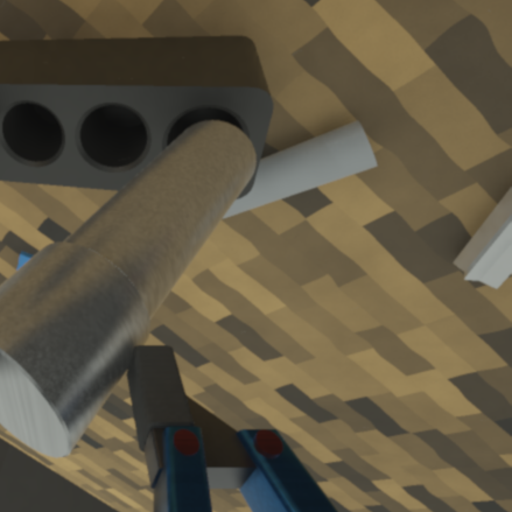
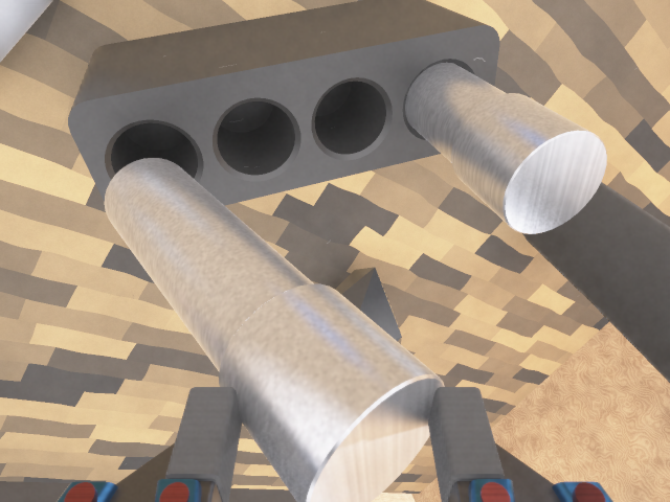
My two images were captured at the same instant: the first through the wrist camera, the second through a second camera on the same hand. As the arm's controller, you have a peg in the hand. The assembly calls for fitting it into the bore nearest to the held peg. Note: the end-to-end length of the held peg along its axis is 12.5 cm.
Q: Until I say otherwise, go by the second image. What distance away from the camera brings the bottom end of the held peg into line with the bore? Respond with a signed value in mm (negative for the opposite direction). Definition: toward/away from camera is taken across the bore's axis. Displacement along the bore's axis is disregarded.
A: -4.7
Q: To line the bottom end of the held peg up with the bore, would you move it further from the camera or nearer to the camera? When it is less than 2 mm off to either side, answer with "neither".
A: Nearer
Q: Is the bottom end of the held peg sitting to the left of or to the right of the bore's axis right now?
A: Left
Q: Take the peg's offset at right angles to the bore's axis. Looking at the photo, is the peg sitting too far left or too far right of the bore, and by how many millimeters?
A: Too far left, 2.3 mm
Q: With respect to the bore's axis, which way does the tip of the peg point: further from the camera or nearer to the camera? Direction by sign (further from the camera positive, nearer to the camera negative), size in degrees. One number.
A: 6
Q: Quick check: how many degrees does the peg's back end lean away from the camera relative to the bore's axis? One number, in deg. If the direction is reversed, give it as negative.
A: -6
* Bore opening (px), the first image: [204, 144]
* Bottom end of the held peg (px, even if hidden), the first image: [215, 156]
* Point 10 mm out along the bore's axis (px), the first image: [204, 155]
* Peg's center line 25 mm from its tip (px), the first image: [189, 185]
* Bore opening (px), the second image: [155, 164]
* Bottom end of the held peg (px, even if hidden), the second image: [149, 197]
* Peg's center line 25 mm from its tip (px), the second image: [176, 227]
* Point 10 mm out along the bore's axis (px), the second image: [155, 176]
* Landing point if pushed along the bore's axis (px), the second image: [149, 174]
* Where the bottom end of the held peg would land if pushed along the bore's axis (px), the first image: [214, 136]
